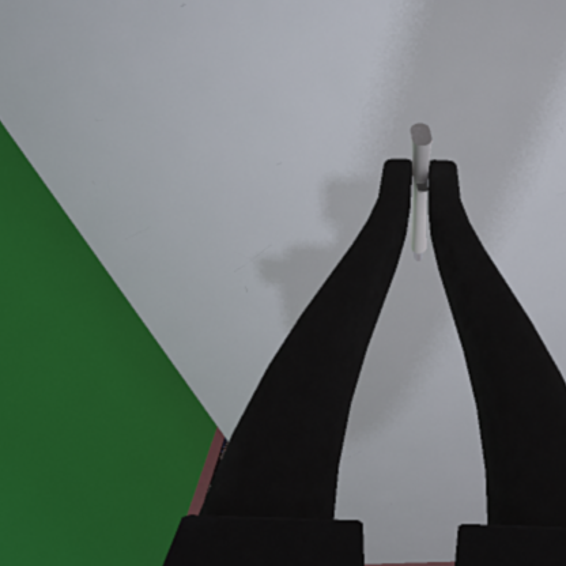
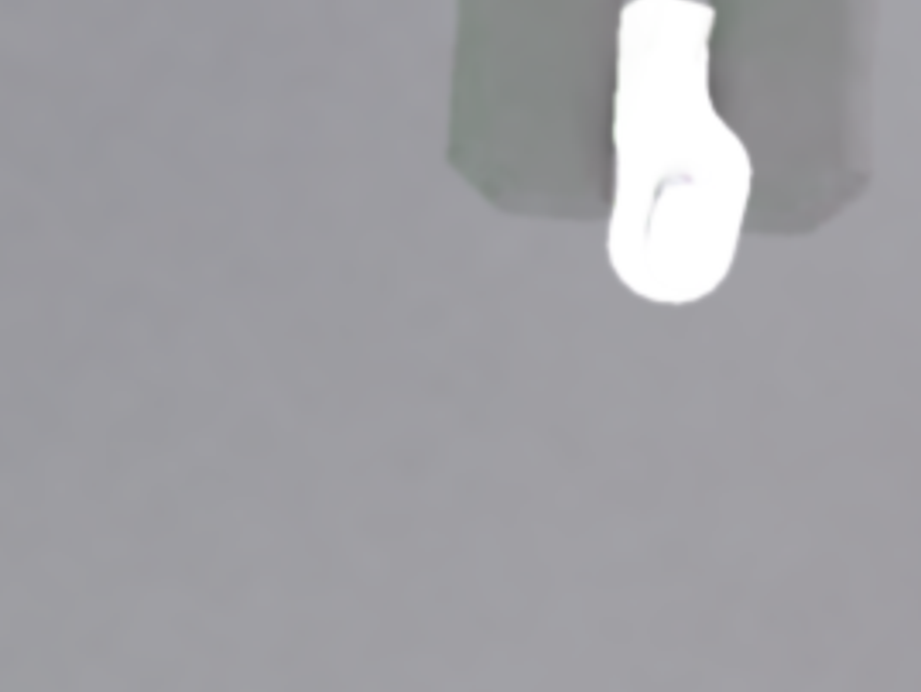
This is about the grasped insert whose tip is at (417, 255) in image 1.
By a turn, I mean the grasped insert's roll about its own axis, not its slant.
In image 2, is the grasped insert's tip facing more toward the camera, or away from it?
toward

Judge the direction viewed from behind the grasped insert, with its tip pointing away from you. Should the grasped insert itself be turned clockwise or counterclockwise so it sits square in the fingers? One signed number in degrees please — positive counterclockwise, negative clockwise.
-10

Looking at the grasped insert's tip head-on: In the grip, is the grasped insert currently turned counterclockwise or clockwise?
clockwise

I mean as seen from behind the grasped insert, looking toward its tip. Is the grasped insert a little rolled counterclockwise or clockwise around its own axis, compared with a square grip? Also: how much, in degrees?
counterclockwise, 10°
